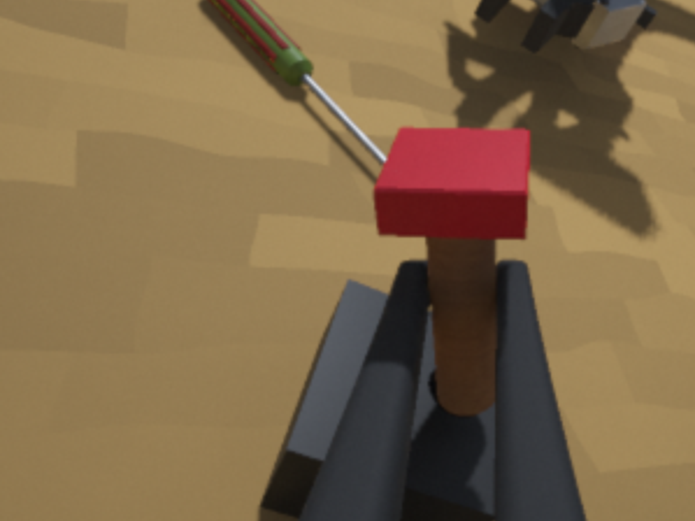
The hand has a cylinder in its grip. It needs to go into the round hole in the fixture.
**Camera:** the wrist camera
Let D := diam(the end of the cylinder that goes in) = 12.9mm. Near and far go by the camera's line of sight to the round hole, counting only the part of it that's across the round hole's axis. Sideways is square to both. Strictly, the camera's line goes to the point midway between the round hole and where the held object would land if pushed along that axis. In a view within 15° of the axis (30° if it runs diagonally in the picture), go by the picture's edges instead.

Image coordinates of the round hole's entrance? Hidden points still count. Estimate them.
(457, 389)

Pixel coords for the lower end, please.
(467, 393)

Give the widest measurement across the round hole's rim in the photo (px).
63

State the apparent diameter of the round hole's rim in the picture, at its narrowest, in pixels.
48

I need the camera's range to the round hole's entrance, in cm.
15.8 cm

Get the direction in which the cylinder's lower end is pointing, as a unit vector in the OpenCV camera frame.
[0.00, 0.81, 0.59]

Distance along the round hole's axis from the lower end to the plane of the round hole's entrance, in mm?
5.6 mm

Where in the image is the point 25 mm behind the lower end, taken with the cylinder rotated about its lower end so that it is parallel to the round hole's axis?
(519, 323)

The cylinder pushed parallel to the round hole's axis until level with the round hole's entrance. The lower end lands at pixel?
(457, 407)

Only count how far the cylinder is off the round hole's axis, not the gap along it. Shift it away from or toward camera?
Away

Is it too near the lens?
Yes
